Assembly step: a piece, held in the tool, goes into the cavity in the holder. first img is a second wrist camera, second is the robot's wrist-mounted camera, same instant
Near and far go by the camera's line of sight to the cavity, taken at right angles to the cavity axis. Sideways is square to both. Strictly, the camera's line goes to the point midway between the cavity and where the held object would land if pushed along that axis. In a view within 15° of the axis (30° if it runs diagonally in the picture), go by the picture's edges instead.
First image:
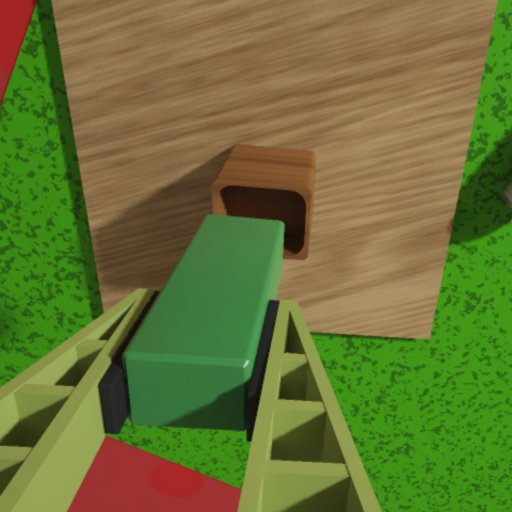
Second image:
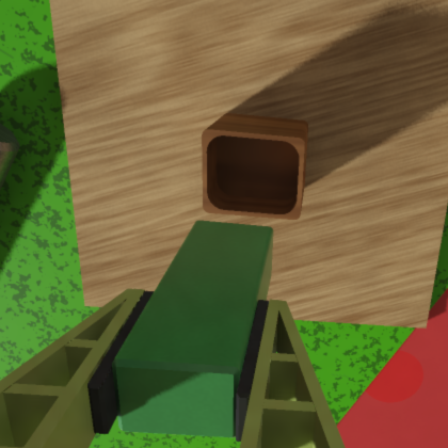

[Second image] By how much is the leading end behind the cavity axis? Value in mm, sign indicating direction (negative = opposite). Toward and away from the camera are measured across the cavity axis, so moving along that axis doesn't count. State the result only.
9.1

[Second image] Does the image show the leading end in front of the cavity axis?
No

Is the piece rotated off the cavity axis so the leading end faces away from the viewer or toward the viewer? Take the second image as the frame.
Toward
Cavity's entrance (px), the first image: (261, 221)
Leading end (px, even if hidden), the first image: (245, 243)
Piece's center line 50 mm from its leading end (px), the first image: (199, 363)
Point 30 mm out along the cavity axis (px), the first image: (247, 269)
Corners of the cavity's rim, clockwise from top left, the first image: (216, 183), (307, 191), (303, 256), (218, 250)
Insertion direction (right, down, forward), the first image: [-0.04, -0.52, 0.85]
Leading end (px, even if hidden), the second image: (234, 248)
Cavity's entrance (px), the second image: (252, 176)
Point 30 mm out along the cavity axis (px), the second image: (238, 204)
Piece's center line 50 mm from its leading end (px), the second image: (189, 370)
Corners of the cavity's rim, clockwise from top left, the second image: (206, 133), (300, 142), (296, 215), (207, 208)
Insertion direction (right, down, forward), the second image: [-0.05, -0.42, 0.91]
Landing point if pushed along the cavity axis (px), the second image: (251, 208)
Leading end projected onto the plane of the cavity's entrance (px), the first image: (262, 191)
